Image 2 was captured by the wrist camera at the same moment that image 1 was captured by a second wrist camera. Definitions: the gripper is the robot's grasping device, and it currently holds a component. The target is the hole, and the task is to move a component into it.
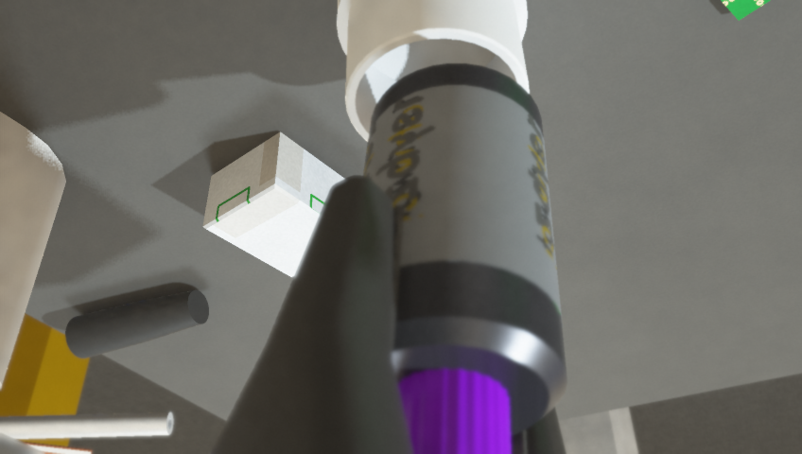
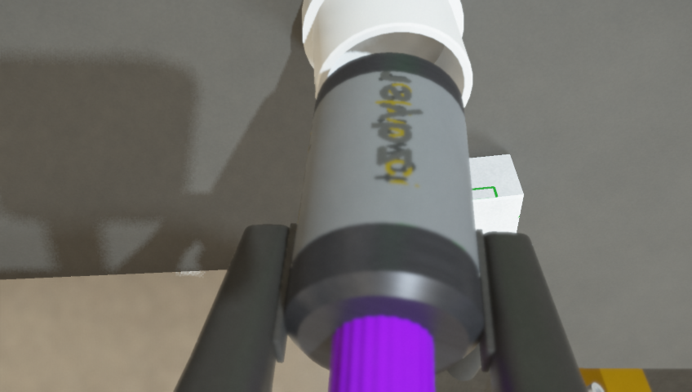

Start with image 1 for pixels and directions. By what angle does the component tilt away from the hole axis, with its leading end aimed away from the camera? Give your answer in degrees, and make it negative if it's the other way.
+6
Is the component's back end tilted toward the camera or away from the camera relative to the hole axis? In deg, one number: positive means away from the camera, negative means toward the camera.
-6
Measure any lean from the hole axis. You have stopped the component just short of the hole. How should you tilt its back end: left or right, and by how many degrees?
Right, 4°
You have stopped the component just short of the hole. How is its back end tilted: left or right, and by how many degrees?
Left, 4°
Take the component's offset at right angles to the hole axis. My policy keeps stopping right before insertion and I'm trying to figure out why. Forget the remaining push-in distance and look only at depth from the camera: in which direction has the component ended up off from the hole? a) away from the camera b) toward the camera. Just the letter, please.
b
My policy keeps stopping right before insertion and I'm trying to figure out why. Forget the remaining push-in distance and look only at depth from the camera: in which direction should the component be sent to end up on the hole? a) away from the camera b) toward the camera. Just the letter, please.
a
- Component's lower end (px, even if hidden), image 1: (455, 125)
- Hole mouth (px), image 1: (437, 103)
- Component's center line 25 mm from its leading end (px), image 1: (453, 250)
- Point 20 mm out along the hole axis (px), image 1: (443, 198)
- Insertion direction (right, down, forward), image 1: [-0.02, -0.81, 0.59]
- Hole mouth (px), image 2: (394, 92)
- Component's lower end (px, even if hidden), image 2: (389, 106)
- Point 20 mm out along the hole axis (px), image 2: (408, 166)
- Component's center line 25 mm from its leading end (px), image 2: (386, 214)
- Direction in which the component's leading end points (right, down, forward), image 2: [0.06, -0.74, 0.67]
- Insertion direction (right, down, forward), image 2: [-0.07, -0.73, 0.68]
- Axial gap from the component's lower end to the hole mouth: 9.2 mm
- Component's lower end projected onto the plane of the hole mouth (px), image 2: (383, 74)
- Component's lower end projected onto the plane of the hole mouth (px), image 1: (452, 83)
